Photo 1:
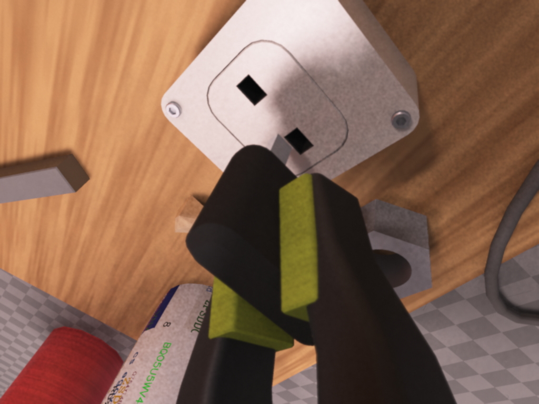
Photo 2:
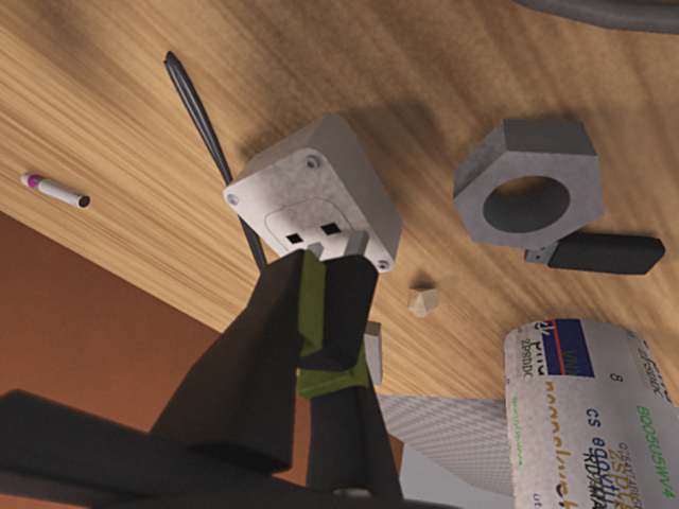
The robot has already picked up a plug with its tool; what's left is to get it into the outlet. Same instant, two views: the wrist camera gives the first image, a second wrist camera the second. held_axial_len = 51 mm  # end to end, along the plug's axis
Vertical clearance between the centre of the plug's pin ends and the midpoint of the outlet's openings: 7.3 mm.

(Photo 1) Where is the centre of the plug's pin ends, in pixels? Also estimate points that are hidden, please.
[304, 167]
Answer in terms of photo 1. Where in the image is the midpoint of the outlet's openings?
[275, 116]
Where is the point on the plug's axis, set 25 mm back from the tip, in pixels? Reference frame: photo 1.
[288, 219]
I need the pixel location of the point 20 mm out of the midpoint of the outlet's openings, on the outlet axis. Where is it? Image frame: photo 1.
[258, 149]
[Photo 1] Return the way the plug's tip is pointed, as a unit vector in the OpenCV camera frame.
[0.24, -0.63, 0.74]
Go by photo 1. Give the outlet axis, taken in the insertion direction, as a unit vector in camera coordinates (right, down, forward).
[0.26, -0.62, 0.74]
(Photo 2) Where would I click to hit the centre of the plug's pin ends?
[337, 240]
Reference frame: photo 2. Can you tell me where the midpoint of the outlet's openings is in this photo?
[311, 234]
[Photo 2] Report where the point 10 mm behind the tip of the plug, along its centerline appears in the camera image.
[330, 258]
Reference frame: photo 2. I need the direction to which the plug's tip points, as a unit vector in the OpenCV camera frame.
[0.28, -0.74, 0.61]
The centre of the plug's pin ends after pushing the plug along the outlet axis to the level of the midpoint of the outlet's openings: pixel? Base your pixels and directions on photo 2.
[342, 227]
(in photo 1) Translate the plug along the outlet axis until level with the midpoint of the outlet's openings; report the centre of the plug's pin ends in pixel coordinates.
[308, 155]
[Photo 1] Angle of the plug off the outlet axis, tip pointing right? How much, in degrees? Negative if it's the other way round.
-1
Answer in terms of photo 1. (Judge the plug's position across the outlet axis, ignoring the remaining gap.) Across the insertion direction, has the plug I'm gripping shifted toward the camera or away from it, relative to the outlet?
It has shifted away from the camera.
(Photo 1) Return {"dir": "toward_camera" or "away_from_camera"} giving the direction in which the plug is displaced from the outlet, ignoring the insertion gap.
{"dir": "away_from_camera"}
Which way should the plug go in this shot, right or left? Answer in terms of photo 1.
It should go left.
